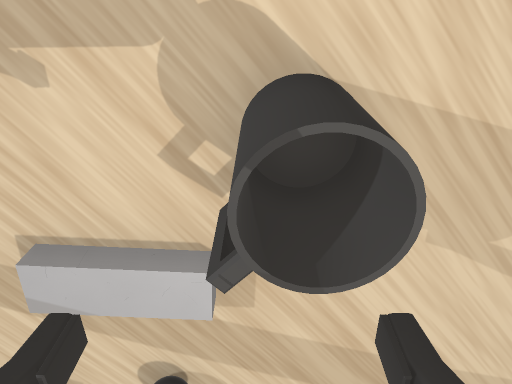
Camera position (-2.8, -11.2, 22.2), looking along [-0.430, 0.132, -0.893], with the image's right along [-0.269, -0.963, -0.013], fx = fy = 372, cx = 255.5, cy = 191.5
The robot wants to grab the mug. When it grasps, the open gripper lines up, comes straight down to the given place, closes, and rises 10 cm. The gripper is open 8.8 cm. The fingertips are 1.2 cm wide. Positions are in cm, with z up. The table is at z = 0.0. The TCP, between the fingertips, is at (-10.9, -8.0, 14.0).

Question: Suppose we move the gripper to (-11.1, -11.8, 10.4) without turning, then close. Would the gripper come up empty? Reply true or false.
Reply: true

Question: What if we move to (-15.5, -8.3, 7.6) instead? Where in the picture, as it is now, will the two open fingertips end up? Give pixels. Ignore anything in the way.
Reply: (185, 292) and (359, 291)

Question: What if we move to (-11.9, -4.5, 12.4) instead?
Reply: (29, 331) and (270, 331)
